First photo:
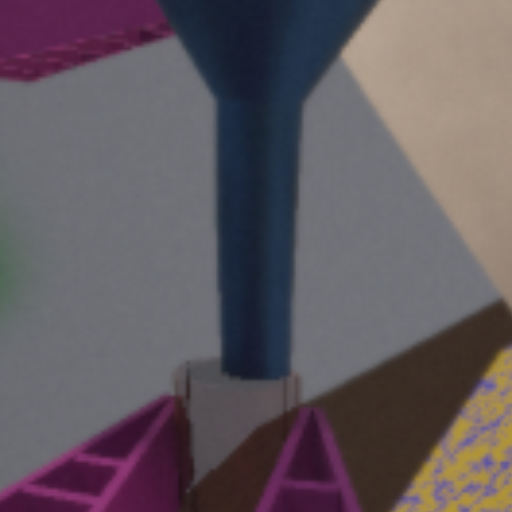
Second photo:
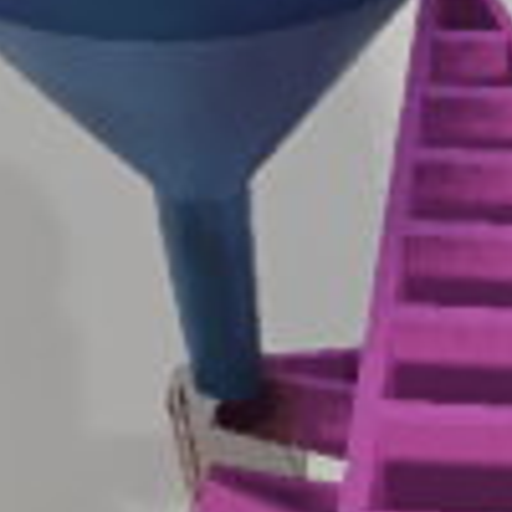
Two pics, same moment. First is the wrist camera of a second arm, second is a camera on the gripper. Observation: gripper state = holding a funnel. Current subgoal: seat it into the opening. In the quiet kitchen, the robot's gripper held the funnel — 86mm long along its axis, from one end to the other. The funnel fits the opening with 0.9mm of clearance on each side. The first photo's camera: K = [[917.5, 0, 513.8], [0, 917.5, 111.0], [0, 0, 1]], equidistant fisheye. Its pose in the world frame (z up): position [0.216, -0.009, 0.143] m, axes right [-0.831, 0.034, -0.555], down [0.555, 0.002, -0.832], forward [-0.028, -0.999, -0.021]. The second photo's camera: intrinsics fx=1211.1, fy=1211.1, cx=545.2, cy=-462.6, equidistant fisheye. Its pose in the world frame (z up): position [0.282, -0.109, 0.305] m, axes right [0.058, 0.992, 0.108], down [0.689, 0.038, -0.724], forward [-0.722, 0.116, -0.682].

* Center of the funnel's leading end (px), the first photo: [256, 370]
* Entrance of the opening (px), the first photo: [236, 371]
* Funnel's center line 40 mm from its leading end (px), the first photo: [260, 83]
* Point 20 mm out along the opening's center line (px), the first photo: [235, 230]
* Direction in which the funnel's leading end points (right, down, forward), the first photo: [-0.03, 1.00, -0.01]
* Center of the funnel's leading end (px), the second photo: [228, 377]
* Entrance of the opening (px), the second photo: [231, 392]
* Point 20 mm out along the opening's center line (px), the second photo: [216, 290]
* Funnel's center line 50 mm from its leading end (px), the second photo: [191, 86]
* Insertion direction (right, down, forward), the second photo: [-0.04, 0.99, 0.13]
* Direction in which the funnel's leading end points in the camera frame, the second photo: [-0.04, 0.99, 0.13]
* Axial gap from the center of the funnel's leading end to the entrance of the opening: 0 mm
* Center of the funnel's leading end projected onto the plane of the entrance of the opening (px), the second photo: [228, 377]
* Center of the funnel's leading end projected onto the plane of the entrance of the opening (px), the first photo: [256, 371]
